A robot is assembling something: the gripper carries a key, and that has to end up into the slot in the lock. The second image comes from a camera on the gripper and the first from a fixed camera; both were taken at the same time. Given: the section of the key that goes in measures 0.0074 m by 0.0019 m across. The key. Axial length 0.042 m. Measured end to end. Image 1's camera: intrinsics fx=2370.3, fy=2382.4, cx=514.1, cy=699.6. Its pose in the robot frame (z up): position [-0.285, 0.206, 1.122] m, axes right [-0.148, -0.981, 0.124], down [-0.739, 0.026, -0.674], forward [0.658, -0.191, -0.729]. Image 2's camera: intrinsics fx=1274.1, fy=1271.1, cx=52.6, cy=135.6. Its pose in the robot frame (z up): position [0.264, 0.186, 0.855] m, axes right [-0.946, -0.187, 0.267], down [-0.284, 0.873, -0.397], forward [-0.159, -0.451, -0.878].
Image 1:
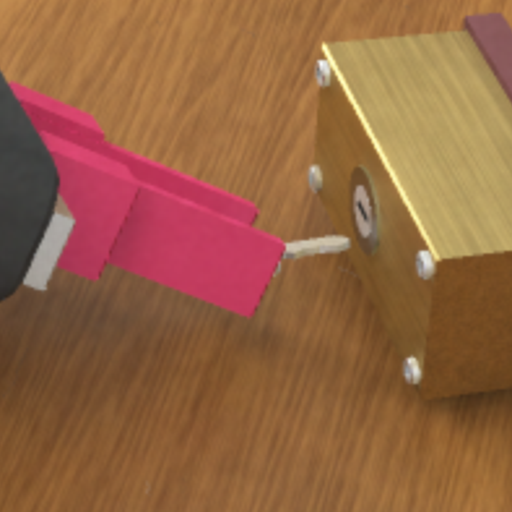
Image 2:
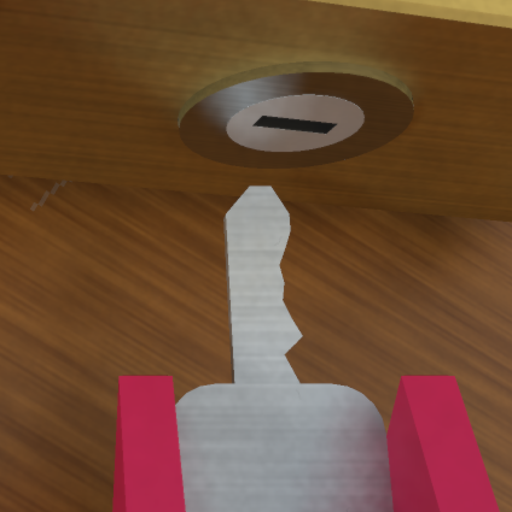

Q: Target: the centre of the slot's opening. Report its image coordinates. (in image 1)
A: [362, 211]

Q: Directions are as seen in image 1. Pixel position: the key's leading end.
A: [348, 242]

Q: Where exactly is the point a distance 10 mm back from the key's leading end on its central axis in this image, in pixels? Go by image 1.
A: [312, 248]

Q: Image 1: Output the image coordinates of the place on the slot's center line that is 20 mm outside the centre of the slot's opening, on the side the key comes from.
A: [289, 219]

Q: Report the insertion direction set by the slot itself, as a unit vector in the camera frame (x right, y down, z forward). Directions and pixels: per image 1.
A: [0.93, -0.18, 0.32]

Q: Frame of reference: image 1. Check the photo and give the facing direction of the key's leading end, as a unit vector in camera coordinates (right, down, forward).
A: [0.93, -0.21, 0.29]

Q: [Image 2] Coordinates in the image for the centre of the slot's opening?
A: [294, 124]

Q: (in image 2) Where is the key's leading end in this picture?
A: [258, 189]

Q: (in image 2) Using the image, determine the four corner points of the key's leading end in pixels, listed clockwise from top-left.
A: [249, 186], [271, 186], [268, 192], [246, 192]

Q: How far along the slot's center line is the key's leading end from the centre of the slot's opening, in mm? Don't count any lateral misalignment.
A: 3.2 mm

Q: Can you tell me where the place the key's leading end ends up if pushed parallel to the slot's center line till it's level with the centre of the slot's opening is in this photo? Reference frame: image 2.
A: [256, 160]

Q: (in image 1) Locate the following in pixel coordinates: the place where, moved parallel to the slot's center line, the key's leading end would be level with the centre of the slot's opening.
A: [360, 240]

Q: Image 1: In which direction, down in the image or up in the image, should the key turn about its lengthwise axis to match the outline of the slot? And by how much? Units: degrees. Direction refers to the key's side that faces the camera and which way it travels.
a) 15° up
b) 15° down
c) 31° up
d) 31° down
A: b

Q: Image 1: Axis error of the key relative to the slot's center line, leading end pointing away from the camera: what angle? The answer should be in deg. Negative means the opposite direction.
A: -2

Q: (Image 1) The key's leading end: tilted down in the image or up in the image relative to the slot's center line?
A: Up

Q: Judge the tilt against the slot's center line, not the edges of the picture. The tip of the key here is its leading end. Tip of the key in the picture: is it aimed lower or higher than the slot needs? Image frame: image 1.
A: higher

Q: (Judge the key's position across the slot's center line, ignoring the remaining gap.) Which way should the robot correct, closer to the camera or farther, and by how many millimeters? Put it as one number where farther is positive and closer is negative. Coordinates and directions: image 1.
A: -5.8 mm

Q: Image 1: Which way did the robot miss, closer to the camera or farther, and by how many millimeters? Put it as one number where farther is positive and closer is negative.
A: +5.8 mm
